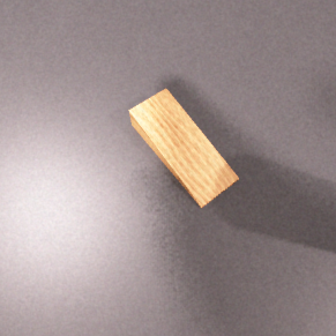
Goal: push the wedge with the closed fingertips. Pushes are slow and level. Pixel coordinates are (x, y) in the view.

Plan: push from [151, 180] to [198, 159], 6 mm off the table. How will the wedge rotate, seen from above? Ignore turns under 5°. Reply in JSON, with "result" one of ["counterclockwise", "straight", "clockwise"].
{"result": "counterclockwise"}
